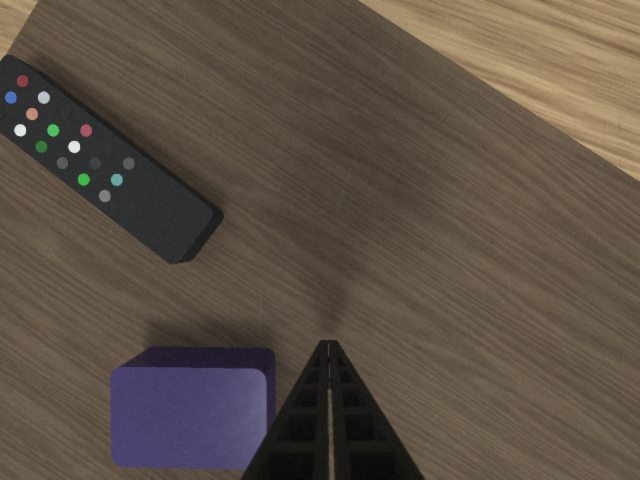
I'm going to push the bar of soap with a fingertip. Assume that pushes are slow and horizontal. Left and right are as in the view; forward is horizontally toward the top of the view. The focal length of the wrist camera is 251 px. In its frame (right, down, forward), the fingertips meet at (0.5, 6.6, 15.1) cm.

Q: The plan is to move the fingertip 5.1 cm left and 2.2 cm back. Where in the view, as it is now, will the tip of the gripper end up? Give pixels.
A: (245, 383)

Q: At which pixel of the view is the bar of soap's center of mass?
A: (199, 402)

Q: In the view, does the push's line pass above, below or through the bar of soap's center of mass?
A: Through it

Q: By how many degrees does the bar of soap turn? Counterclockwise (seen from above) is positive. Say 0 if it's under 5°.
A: 0
